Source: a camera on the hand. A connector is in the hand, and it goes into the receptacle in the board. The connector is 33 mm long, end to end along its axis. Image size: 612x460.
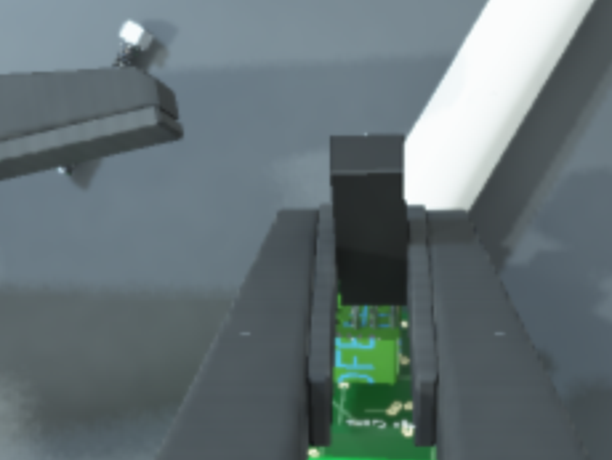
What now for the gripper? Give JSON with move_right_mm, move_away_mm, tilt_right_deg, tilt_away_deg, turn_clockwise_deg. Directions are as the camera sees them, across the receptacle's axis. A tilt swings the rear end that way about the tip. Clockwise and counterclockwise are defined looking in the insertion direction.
{"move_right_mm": -2.7, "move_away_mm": 1.5, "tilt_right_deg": 2, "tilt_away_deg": 15, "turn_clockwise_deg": 4}

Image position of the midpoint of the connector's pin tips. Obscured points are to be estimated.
x=375, y=318

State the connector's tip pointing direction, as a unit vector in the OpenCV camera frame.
[0.03, 0.62, 0.78]

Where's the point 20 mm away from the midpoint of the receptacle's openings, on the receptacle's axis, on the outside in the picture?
x=353, y=193

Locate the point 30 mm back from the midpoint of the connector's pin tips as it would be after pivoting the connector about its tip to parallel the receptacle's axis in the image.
x=374, y=126

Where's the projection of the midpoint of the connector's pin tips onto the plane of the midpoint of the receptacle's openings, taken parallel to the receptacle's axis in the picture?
x=375, y=322
